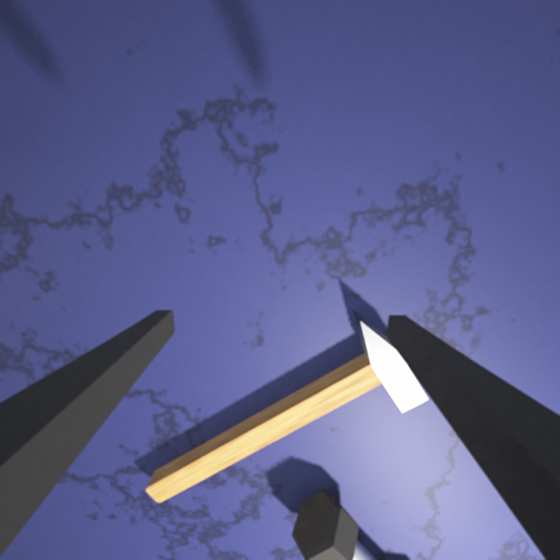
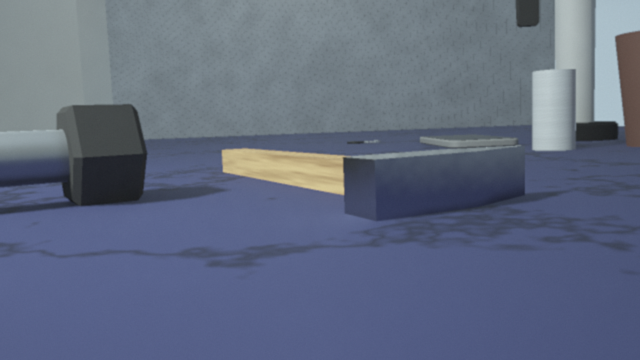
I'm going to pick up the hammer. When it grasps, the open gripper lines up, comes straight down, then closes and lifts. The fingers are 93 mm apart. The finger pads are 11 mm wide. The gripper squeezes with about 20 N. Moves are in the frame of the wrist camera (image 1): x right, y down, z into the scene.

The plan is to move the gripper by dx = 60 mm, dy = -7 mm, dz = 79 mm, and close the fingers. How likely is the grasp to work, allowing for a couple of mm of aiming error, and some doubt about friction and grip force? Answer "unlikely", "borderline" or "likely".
unlikely

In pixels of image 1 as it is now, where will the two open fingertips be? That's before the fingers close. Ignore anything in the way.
[298, 294] and [429, 297]
